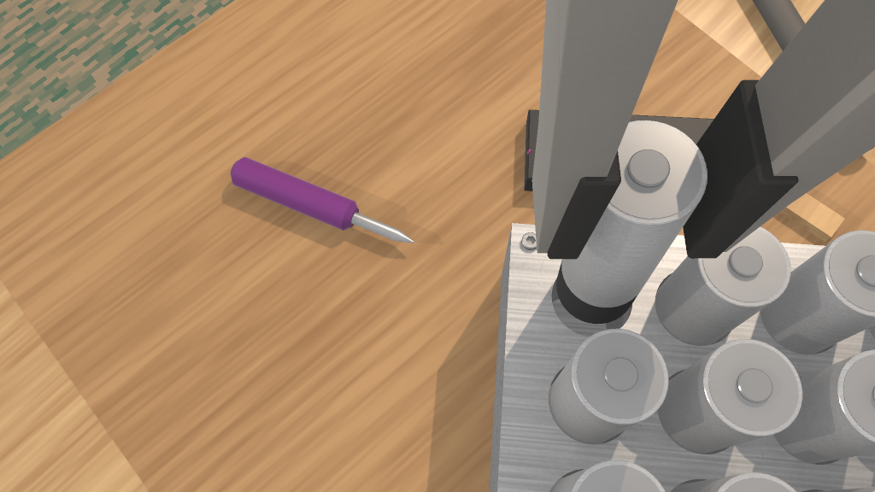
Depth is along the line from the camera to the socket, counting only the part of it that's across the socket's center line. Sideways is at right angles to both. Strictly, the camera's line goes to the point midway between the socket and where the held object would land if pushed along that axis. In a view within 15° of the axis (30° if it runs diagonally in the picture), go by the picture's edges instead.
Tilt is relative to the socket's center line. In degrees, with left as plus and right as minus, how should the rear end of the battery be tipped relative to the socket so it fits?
-2.2°

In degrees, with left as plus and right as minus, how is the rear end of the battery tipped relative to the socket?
+2.2°

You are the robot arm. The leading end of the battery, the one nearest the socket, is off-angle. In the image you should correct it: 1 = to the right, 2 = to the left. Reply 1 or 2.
2

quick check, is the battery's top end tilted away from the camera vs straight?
no

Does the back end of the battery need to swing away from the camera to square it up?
Yes

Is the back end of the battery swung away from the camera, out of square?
No

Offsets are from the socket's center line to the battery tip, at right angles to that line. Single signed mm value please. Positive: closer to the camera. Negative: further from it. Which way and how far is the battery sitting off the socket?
-1.3

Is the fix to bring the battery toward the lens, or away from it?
Toward the lens, 1.3 mm.

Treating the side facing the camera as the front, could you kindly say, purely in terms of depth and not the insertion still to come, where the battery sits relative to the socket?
Behind it

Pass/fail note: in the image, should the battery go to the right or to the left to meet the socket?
To the right

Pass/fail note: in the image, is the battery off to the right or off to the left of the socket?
Off to the left

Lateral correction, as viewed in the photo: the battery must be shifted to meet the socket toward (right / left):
Right
